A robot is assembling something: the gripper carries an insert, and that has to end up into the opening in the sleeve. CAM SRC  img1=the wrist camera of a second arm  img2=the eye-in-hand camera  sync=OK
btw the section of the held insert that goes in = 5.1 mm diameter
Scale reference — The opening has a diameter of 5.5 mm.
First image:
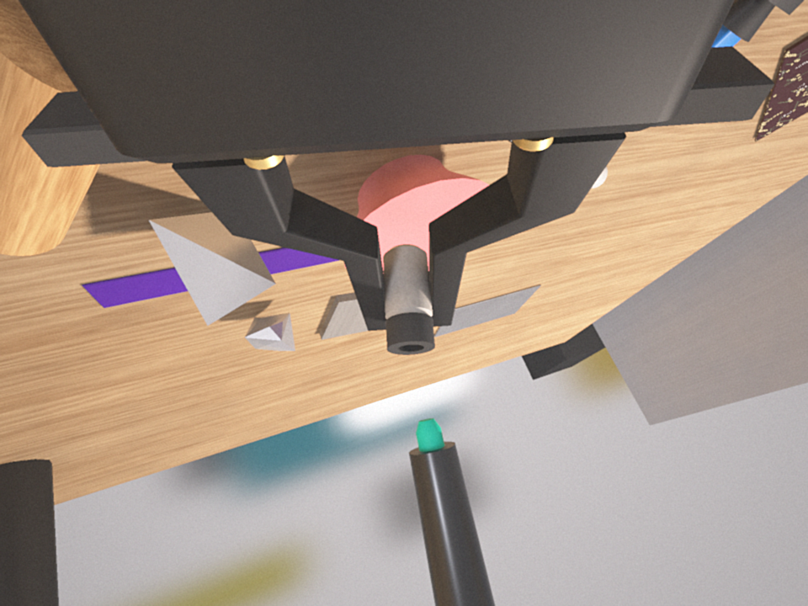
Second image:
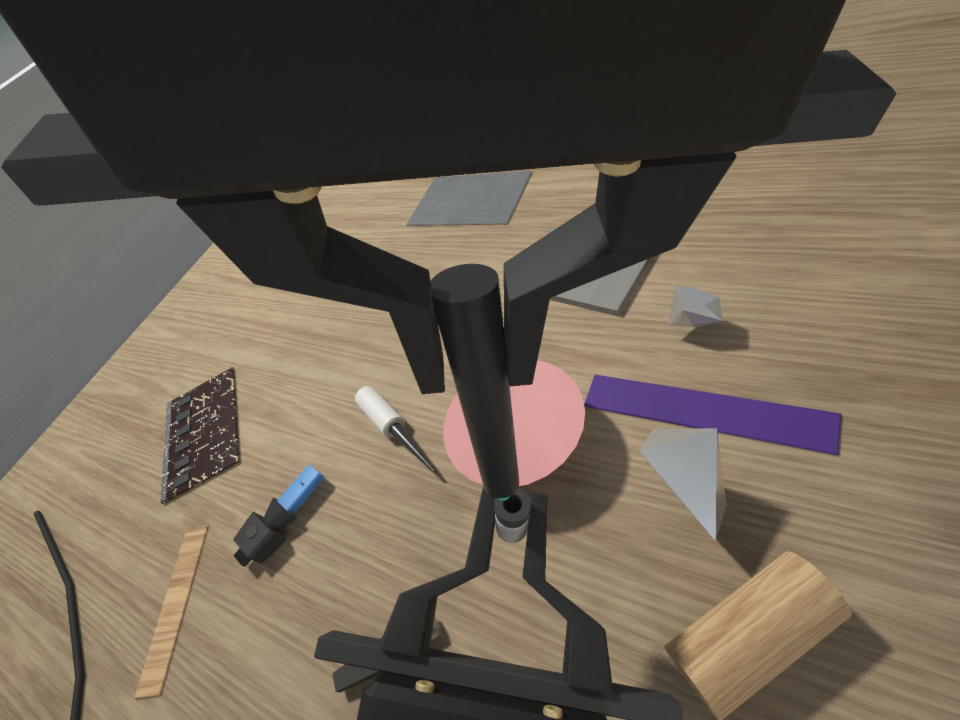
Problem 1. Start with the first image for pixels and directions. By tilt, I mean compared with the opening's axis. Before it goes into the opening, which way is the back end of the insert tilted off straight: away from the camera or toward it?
The back end is tilted 13.8° away from the camera.
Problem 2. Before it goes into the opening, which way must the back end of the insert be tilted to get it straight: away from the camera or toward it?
The back end must be tilted 13.8° toward the camera.
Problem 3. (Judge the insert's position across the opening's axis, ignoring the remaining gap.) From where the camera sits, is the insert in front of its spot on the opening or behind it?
in front
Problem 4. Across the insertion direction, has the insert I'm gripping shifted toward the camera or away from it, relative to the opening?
It has shifted toward the camera.
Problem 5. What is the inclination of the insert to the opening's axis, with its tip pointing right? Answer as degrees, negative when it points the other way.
-8.0
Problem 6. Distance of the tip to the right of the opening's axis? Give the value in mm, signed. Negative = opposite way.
2
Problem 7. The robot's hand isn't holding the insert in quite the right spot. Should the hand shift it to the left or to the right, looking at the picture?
It should shift it to the left.
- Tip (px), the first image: (426, 419)
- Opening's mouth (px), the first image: (411, 348)
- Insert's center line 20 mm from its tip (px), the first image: (448, 524)
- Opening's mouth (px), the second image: (512, 503)
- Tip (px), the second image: (503, 495)
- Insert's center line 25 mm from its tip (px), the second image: (491, 433)
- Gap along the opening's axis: 16 mm
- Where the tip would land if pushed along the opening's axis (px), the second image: (503, 514)
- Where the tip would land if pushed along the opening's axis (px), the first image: (420, 343)
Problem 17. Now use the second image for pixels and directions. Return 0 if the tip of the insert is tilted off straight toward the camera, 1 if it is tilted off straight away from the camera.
0
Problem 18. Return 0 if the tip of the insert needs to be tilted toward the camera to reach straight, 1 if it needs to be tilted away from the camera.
1
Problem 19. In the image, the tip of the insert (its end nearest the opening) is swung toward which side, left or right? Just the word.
right
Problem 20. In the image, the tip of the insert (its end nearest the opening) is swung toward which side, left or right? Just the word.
right
